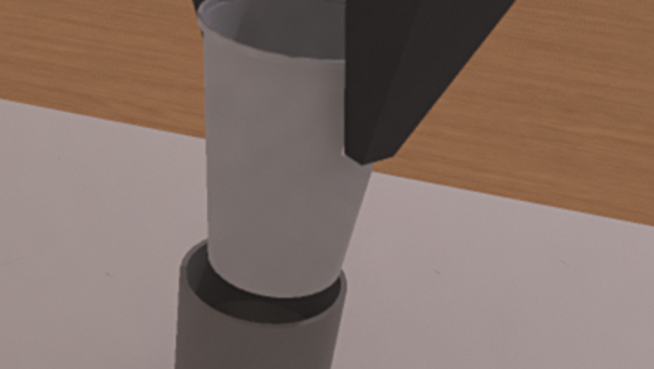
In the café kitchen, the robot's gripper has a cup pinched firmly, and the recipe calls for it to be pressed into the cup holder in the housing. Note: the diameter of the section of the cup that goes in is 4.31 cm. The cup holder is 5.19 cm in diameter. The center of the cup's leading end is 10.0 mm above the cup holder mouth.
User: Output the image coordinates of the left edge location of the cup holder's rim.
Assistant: (186, 264)

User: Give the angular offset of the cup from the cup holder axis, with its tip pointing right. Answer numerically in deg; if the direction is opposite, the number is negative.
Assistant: 0

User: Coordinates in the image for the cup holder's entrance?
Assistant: (263, 274)

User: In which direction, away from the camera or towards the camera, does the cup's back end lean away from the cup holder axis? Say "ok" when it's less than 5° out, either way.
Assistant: ok

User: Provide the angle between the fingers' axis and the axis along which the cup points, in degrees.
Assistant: 1°

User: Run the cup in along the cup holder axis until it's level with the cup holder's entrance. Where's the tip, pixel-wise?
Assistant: (271, 281)

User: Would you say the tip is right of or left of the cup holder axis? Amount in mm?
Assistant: Right, 2.9 mm

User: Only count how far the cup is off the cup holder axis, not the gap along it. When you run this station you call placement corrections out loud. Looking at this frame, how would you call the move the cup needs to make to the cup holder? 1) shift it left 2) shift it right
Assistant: 1

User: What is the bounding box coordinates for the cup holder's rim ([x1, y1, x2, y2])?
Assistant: [186, 233, 340, 323]

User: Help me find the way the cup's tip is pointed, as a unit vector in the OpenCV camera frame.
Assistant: [-0.08, 0.80, 0.59]

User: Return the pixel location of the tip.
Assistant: (274, 256)

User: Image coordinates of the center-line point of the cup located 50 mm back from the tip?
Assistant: (295, 112)

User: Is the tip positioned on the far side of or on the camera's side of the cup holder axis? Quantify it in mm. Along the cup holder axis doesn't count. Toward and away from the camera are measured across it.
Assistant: Camera's side, 3.2 mm
